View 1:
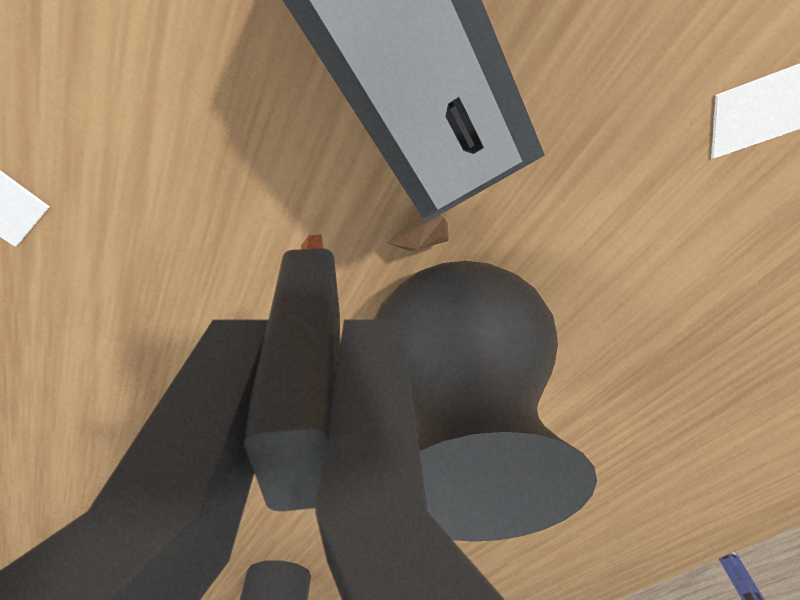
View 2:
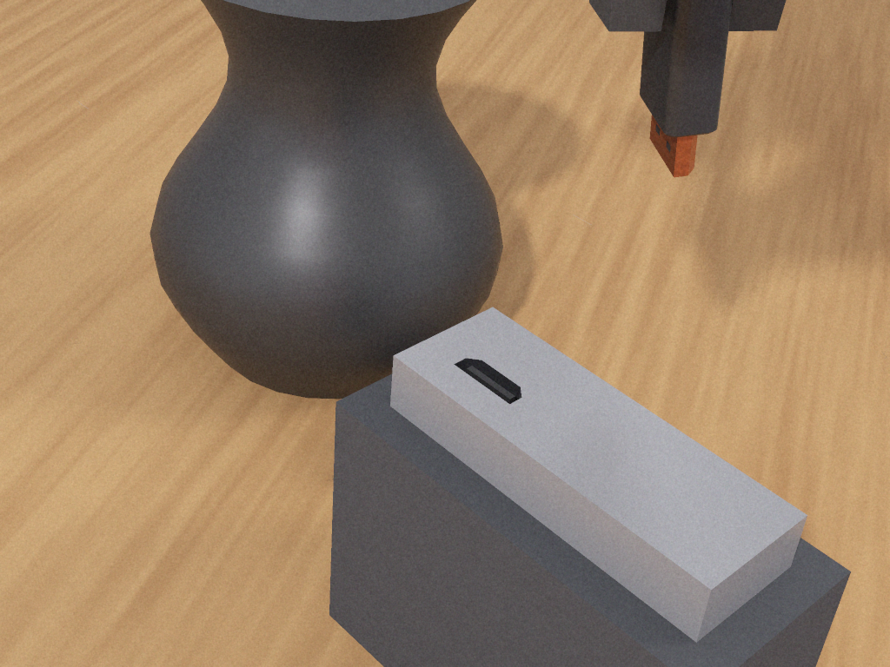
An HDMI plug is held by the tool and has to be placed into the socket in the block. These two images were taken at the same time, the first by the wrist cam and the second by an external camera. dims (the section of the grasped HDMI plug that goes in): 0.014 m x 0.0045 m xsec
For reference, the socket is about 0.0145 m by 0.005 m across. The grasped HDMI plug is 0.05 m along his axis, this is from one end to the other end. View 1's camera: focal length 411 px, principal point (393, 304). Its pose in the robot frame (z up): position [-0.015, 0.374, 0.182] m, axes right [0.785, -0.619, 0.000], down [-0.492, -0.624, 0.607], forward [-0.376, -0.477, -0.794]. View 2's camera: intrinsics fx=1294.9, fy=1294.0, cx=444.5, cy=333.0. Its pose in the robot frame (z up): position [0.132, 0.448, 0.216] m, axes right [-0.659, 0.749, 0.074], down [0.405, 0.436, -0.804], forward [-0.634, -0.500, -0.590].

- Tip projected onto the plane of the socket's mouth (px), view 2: (642, 308)
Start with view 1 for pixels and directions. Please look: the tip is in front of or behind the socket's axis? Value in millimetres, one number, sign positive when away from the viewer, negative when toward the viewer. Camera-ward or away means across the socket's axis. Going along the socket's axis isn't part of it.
19
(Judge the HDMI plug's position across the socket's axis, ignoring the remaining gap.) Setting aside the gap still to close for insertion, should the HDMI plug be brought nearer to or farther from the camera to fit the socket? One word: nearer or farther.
nearer
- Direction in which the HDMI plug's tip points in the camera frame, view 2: [0.03, 0.79, 0.62]
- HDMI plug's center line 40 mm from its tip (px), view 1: (301, 410)
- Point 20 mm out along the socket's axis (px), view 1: (475, 153)
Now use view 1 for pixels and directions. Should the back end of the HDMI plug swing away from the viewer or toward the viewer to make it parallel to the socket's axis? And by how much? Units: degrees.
Away, 1 degree
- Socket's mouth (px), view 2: (491, 378)
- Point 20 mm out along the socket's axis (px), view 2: (502, 287)
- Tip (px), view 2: (673, 157)
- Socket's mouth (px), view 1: (463, 128)
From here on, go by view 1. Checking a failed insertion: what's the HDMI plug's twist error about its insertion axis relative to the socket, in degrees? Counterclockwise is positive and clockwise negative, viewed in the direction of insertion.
-32°
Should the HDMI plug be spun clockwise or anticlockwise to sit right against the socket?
anticlockwise
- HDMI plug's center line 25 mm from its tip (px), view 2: (685, 29)
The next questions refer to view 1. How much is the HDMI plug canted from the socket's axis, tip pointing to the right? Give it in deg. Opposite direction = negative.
-6
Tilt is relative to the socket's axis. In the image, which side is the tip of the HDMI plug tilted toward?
Left
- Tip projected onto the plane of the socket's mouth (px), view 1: (333, 200)
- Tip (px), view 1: (314, 263)
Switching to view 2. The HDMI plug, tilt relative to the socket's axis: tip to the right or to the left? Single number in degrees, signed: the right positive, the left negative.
5
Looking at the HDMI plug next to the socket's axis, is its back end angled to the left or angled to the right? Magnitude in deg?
Left, 5 degrees
